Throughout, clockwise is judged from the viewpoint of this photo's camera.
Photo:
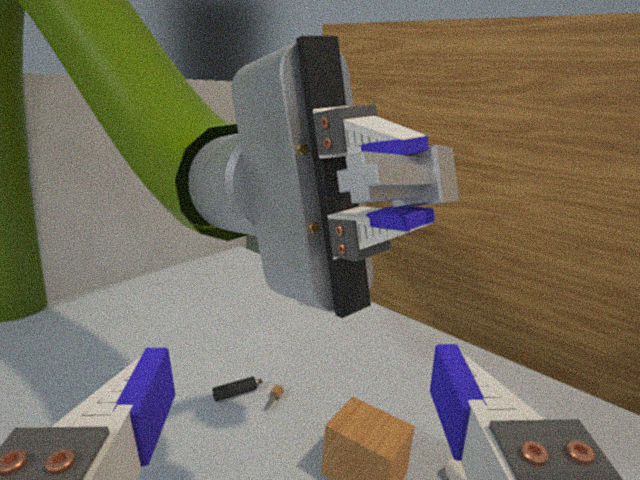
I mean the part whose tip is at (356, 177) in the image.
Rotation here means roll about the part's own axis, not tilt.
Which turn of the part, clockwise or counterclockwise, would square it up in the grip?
clockwise
